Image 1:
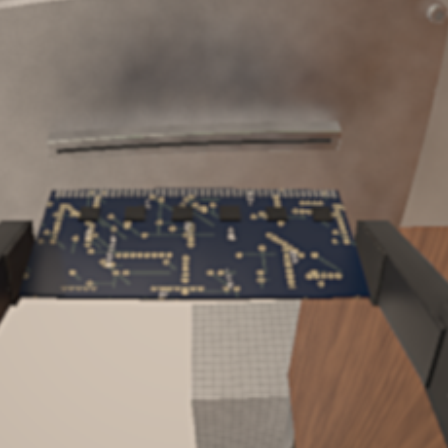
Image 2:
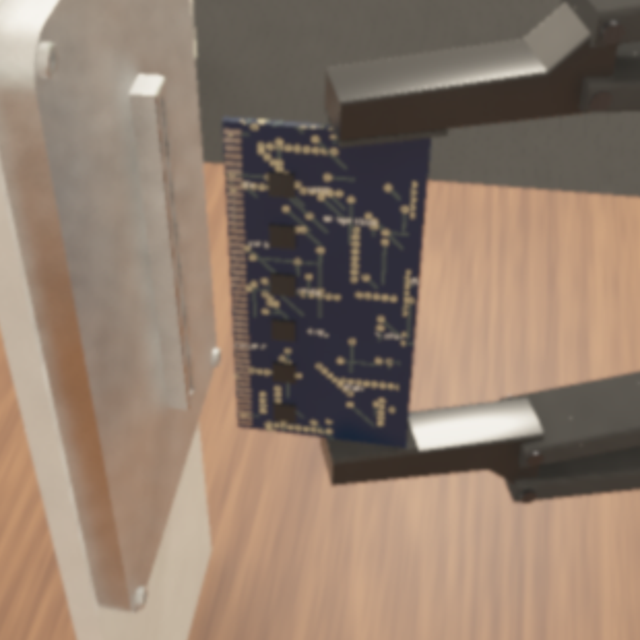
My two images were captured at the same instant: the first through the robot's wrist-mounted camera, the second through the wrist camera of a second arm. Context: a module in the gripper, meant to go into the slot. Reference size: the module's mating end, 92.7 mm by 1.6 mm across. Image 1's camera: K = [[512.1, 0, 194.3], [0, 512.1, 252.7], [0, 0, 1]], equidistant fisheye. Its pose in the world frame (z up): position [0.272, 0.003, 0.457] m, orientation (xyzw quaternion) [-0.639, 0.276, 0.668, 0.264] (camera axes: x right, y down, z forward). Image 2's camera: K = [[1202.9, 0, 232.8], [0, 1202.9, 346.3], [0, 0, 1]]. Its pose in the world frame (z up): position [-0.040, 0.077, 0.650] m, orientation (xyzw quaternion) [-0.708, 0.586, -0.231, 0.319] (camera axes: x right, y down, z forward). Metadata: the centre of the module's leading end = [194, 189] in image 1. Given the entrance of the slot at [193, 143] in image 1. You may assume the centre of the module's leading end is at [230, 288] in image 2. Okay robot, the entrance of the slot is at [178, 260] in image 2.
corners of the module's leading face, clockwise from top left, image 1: [58, 189], [331, 189], [330, 193], [59, 193]
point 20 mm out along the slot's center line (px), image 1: [192, 179]
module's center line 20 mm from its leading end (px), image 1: [194, 232]
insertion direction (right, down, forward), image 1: [0.00, -0.71, 0.71]
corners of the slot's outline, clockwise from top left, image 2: [163, 103], [192, 384], [190, 389], [161, 107]
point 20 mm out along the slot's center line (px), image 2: [258, 268]
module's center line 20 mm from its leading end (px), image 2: [313, 296]
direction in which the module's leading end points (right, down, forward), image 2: [-0.98, -0.11, 0.18]
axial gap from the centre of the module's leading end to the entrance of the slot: 14.8 mm
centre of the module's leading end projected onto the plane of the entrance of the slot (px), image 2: [170, 282]
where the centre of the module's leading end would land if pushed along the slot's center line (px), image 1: [194, 163]
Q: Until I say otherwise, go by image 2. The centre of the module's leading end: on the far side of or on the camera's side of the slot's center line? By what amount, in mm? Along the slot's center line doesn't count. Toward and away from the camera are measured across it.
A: 5.8 mm to the camera's side
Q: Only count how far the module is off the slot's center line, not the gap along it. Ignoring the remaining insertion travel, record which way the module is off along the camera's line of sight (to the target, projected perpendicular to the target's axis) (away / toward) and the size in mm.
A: Toward, 5.8 mm
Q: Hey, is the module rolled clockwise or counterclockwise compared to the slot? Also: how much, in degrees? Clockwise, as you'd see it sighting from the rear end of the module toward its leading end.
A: 3° clockwise
